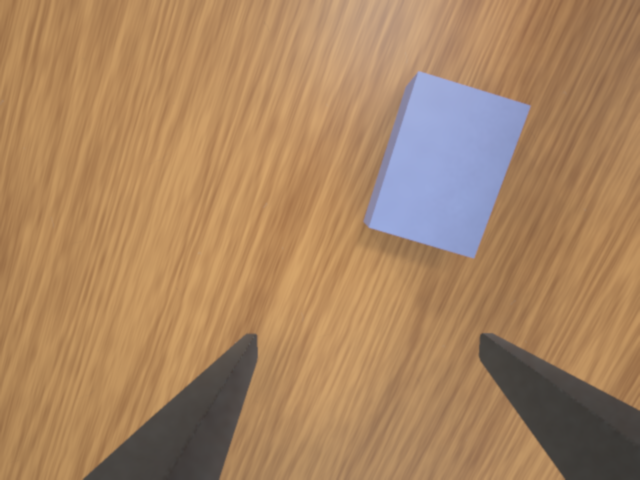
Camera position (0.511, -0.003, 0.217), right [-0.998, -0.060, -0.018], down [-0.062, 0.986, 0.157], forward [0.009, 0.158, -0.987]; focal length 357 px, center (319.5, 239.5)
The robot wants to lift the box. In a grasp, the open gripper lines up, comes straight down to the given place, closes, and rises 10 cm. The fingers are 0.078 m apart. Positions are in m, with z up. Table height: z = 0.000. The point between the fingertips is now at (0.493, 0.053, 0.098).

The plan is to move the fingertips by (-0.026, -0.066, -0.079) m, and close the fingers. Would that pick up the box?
No.

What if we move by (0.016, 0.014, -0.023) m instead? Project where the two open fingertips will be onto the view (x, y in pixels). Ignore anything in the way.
(228, 350) and (413, 350)

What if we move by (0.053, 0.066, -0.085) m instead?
(195, 378) and (321, 378)

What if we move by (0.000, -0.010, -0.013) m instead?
(265, 304) and (467, 303)

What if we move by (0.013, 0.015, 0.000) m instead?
(221, 382) and (438, 382)
